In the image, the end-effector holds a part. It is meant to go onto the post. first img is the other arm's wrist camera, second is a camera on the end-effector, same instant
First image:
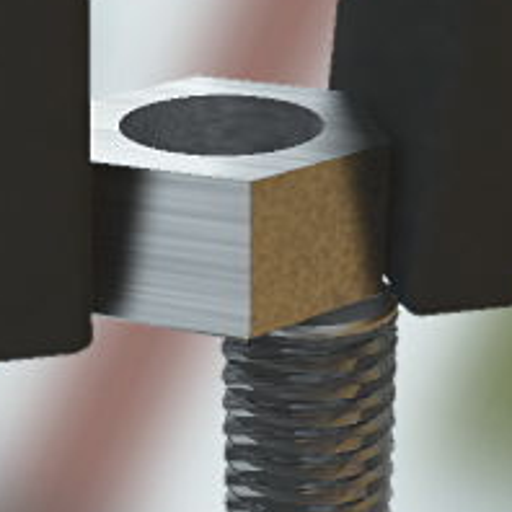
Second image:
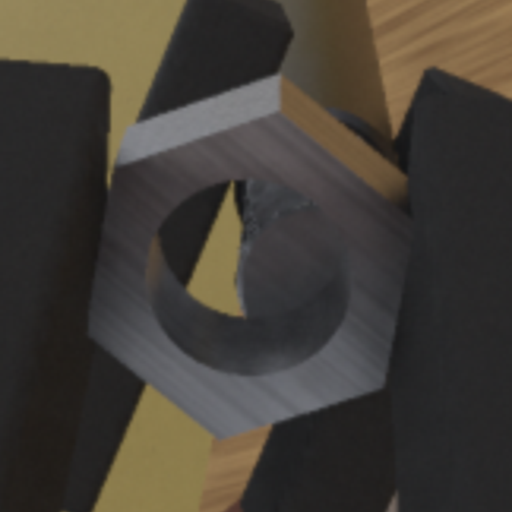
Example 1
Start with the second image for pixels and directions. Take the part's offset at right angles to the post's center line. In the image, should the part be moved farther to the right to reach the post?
Yes

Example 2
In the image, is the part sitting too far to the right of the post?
No

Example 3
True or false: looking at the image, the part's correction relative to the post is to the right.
True

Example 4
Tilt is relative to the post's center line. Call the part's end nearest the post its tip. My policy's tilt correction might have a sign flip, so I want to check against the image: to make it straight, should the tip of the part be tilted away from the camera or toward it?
The tip should be tilted away from the camera.

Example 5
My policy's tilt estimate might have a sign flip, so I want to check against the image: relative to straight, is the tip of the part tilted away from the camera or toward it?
The tip is tilted toward the camera.

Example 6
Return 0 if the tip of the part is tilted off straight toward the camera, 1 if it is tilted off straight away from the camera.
0

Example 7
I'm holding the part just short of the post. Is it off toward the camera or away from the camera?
It's off toward the camera.

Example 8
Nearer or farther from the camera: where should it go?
farther

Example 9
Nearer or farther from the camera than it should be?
nearer
